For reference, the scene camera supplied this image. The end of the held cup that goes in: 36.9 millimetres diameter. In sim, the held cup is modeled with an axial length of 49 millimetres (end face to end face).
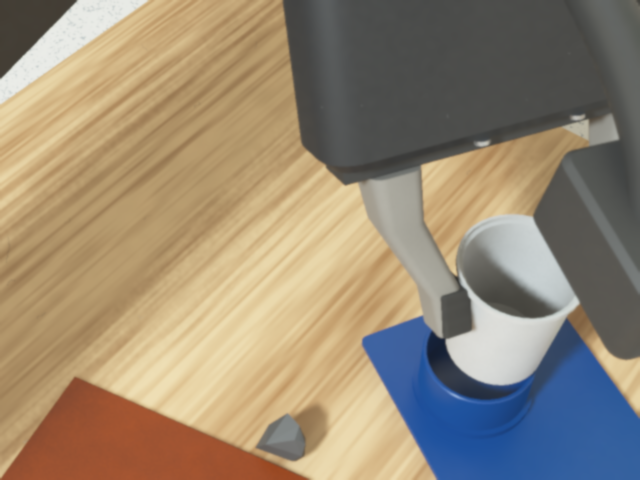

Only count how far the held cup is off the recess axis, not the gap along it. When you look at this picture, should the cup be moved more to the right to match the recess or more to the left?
left
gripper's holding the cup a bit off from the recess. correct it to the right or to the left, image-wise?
to the left
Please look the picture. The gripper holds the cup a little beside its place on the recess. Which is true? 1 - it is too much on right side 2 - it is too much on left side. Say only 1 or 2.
1
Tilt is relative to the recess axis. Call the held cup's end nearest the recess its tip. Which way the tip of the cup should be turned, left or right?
It should be turned to the right.
